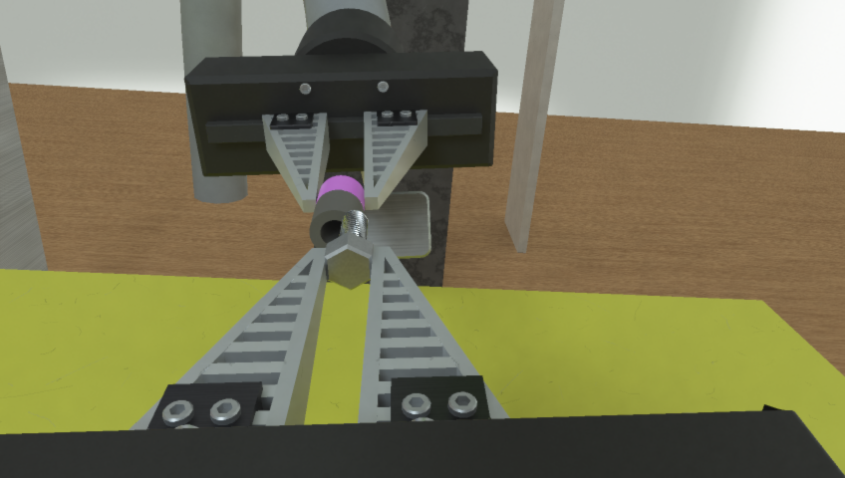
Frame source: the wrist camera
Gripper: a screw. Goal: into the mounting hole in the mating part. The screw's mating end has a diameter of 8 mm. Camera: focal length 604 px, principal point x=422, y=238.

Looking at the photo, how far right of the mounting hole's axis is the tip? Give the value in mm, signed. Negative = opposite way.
5.4
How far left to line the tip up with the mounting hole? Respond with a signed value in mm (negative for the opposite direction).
5.4
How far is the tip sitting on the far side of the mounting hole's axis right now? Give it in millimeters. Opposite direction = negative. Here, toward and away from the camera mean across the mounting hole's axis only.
-6.3
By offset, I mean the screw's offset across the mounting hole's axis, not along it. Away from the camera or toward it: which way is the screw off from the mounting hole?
toward
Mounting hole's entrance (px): x=335, y=233
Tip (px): x=355, y=221
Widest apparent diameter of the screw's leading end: 25 px
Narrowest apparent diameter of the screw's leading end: 22 px
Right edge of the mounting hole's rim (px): x=350, y=235
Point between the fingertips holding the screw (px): x=351, y=254
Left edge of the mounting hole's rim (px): x=320, y=230
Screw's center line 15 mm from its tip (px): x=351, y=245
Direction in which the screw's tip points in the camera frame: [-0.04, -0.49, 0.87]
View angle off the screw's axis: 28 deg
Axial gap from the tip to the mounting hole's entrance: 1.7 mm
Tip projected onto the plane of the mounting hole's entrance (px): x=355, y=218
